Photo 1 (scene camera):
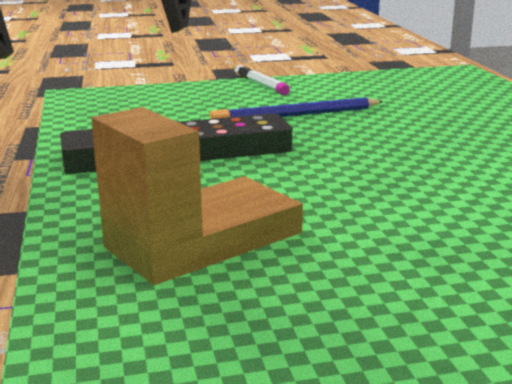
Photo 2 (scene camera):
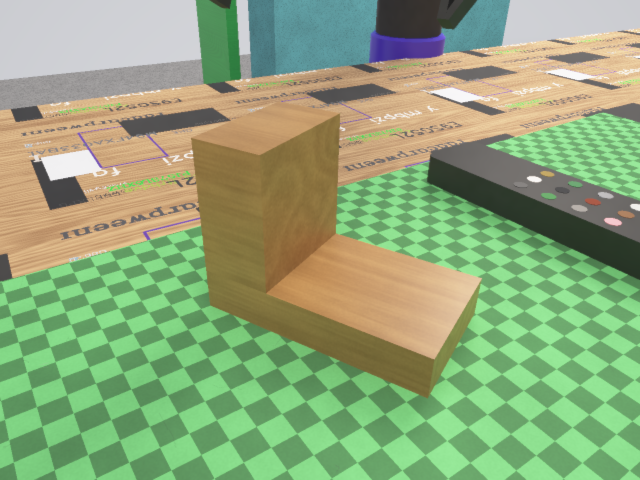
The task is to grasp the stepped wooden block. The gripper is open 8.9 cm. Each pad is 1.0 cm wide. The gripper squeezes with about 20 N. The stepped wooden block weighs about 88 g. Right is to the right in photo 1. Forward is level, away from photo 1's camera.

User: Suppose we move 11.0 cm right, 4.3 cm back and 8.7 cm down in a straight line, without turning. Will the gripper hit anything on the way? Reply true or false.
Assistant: true
